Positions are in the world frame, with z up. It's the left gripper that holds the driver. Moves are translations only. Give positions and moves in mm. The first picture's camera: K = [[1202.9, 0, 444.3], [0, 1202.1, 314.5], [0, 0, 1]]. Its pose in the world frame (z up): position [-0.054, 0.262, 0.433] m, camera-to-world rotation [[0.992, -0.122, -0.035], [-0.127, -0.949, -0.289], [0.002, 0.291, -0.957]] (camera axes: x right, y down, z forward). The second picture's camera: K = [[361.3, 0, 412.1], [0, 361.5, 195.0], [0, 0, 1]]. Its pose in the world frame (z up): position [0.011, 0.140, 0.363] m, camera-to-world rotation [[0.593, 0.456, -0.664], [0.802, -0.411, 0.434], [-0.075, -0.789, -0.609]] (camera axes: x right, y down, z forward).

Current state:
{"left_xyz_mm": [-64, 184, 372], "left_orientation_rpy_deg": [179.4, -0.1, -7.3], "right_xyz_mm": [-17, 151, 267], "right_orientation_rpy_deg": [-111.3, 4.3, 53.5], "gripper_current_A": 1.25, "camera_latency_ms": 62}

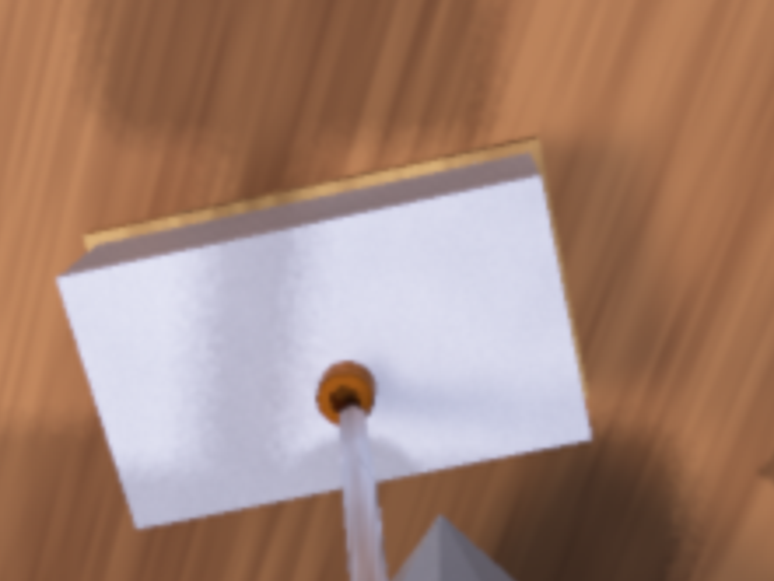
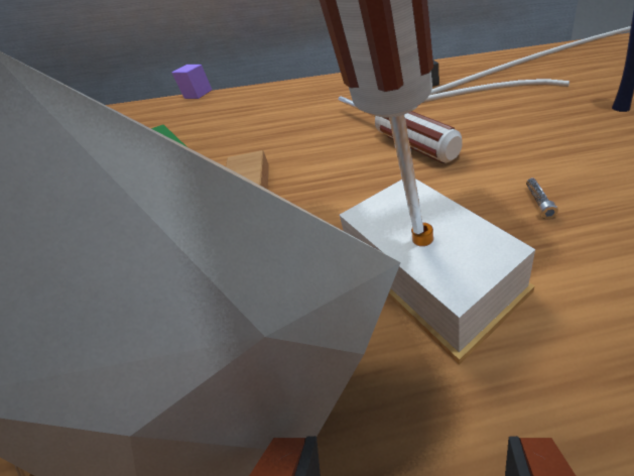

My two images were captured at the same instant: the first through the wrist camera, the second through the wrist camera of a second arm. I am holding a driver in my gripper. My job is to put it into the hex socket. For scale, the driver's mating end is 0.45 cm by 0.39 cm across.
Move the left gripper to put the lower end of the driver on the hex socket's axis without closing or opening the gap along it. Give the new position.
[-65, 186, 372]
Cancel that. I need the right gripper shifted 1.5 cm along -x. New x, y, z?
[-32, 151, 267]
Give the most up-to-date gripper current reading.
1.25 A
